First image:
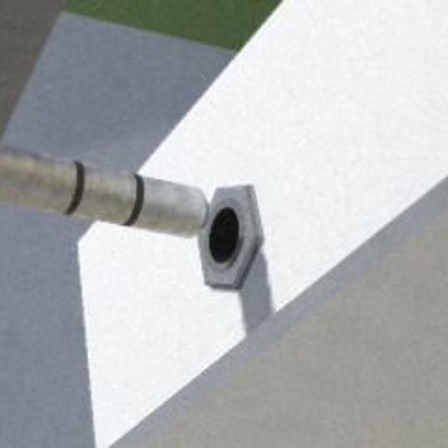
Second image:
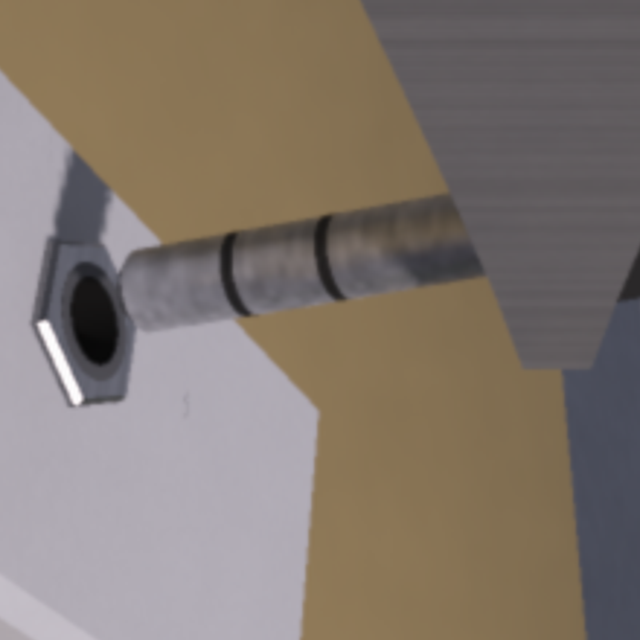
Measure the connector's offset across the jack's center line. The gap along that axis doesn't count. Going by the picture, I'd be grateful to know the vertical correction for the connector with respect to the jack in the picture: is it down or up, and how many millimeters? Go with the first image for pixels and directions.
Down, 1.9 mm
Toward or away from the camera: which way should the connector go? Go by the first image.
Away from the camera
